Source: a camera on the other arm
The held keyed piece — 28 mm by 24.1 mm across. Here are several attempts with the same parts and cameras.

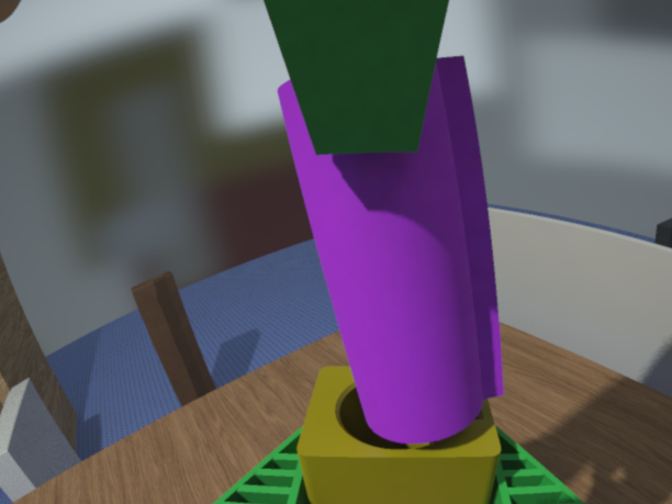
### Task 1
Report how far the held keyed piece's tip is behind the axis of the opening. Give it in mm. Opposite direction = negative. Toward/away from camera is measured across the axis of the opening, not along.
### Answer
-4
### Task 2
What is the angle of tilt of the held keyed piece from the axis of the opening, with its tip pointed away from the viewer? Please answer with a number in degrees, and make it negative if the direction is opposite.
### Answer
0
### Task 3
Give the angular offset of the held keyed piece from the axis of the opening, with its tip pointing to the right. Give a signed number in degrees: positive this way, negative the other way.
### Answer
10
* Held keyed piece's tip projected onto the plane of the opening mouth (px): (422, 416)

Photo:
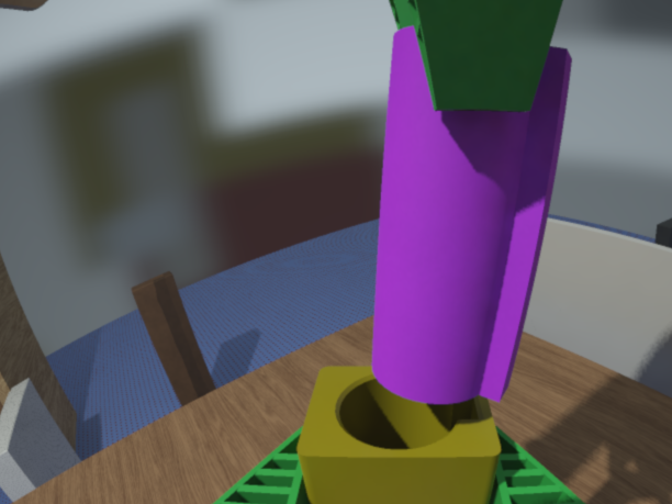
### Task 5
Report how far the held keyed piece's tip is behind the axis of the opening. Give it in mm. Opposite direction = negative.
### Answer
1
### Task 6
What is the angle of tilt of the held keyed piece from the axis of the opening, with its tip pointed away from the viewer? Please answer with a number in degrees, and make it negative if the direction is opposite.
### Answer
0
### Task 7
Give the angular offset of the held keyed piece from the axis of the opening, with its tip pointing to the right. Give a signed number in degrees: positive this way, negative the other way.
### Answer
-4
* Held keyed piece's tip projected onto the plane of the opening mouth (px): (429, 402)

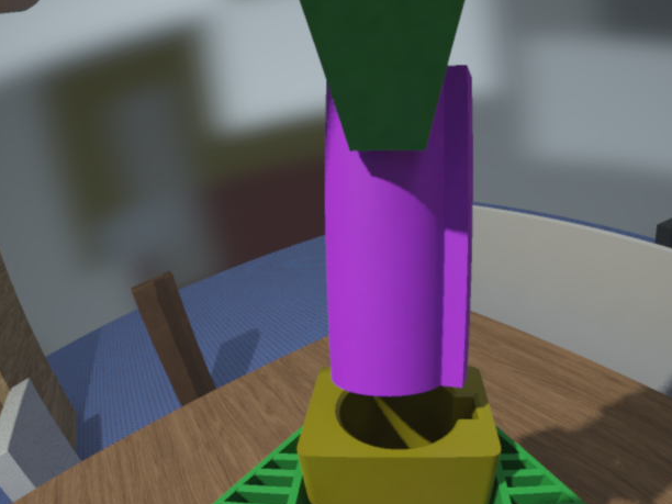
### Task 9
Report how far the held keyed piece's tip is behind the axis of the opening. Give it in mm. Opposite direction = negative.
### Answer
2
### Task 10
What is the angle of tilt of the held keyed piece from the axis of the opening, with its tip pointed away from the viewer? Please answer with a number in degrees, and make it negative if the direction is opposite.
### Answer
-14
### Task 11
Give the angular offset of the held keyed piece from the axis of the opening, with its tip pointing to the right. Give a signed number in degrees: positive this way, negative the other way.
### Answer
0
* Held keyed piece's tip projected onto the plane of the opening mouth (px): (389, 400)

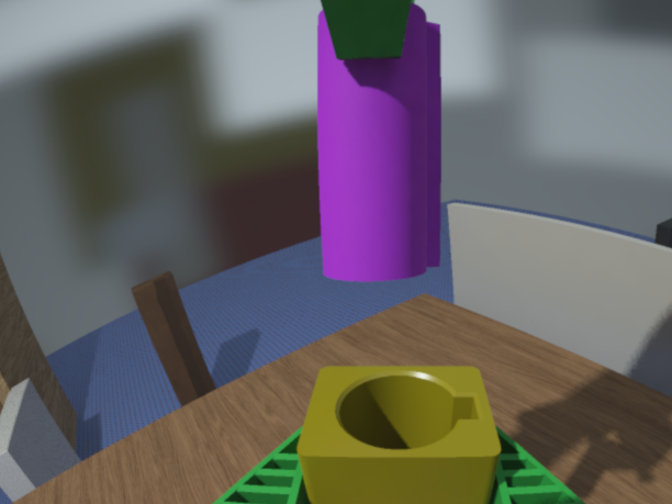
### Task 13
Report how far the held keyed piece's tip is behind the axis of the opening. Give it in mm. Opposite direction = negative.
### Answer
22
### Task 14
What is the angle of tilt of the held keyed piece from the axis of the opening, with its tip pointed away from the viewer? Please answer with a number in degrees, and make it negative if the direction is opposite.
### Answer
-8
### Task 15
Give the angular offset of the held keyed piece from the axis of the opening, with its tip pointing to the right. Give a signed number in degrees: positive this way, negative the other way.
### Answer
0
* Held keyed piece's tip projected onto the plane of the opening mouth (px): (377, 353)

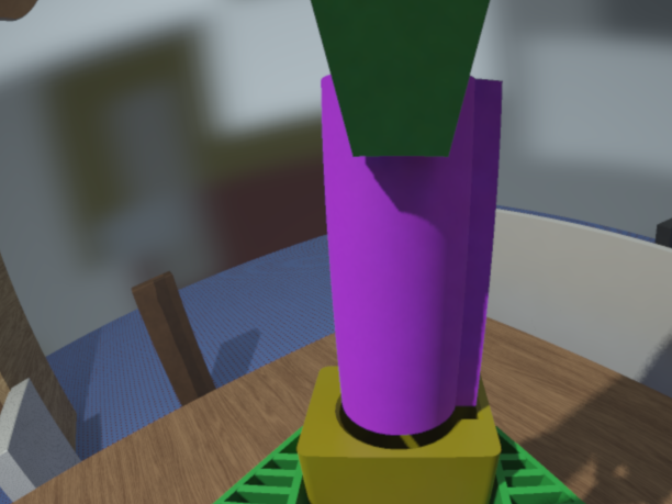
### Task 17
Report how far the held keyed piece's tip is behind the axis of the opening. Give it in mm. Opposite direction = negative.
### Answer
0
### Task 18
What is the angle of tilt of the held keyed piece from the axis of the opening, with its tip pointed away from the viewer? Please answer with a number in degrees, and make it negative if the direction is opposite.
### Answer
0
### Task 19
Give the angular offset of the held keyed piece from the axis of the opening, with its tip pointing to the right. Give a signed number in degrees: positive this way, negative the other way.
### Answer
0
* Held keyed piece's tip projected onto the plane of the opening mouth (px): (399, 405)

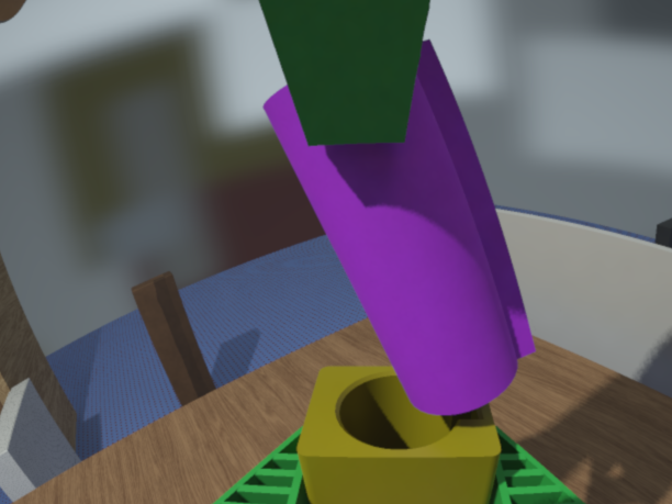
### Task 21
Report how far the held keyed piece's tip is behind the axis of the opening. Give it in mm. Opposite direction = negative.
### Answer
2
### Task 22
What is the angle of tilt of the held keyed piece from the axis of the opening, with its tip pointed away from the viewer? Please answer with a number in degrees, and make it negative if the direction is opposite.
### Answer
3
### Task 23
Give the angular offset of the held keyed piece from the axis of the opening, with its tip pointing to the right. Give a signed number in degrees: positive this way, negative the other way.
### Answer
22
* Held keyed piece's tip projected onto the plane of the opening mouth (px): (458, 402)

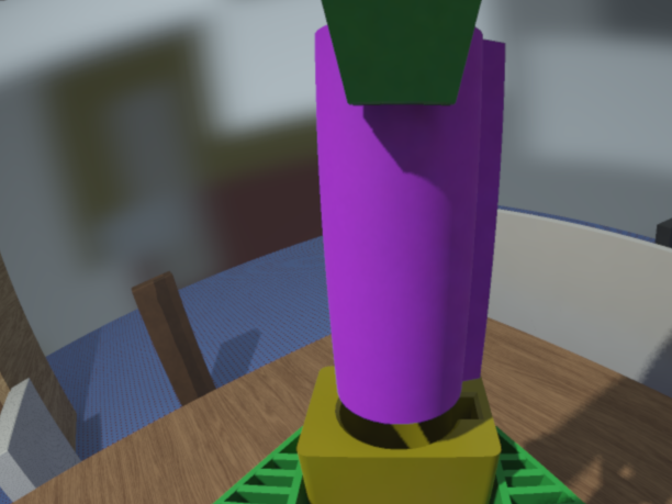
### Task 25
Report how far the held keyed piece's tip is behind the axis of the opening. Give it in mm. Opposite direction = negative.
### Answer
-4
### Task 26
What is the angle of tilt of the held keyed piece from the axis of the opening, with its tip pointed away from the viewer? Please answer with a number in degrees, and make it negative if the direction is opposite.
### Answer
1
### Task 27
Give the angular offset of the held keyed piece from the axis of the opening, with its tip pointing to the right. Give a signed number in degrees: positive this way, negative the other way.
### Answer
0
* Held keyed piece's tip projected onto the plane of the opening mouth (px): (399, 418)

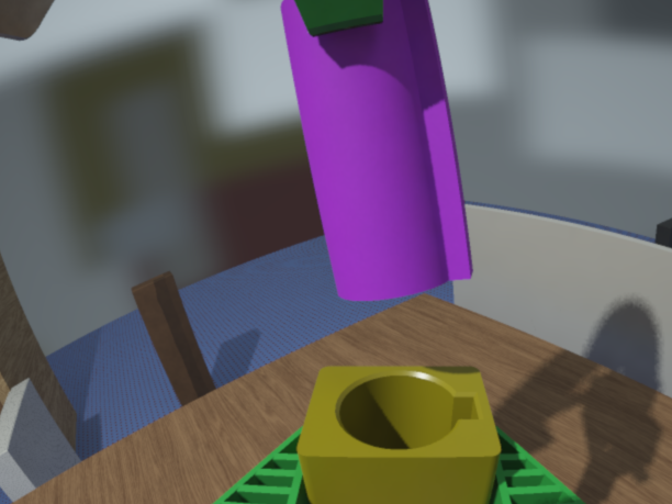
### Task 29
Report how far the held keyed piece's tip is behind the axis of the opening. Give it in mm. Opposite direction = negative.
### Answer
10
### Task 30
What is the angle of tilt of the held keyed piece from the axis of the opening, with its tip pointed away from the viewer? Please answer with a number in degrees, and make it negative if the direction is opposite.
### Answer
-6
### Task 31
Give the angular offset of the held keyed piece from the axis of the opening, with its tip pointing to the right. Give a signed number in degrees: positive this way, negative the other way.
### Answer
9
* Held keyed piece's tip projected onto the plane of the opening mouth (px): (395, 378)
